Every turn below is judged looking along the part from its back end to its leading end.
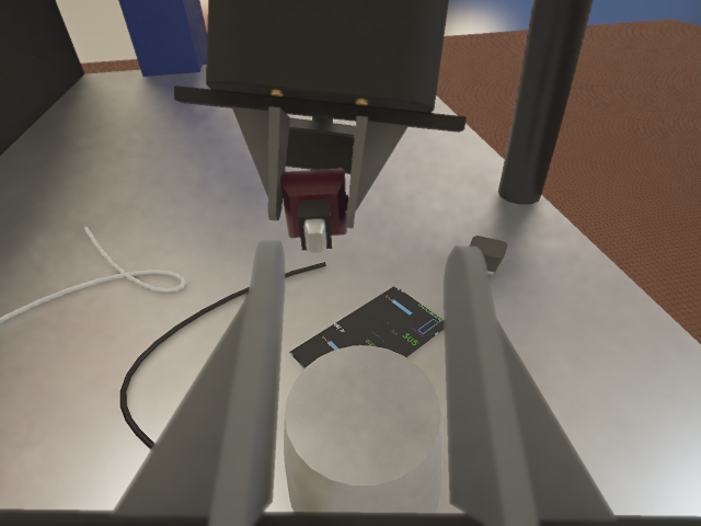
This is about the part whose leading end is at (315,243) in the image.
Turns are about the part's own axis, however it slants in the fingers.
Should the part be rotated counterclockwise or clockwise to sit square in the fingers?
counterclockwise
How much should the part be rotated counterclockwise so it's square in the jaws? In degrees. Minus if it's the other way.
7
